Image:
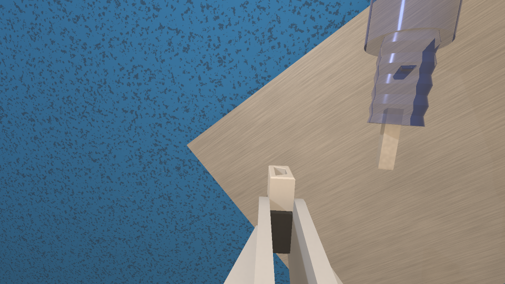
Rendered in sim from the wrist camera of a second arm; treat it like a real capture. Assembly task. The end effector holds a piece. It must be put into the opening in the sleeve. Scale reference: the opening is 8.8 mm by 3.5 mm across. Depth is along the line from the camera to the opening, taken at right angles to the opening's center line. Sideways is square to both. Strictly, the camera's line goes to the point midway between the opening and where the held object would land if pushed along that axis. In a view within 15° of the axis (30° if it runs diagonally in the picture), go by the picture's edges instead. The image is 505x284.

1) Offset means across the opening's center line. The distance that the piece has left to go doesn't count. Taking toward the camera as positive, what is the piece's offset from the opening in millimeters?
11 mm

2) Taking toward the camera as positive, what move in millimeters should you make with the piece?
-11 mm

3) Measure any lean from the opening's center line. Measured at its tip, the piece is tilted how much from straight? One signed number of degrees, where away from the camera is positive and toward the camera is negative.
-2.5°

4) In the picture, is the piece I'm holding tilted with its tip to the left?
Yes

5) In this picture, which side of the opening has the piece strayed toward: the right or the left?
It has strayed toward the right.

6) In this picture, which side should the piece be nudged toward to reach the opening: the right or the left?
It should be nudged toward the left.
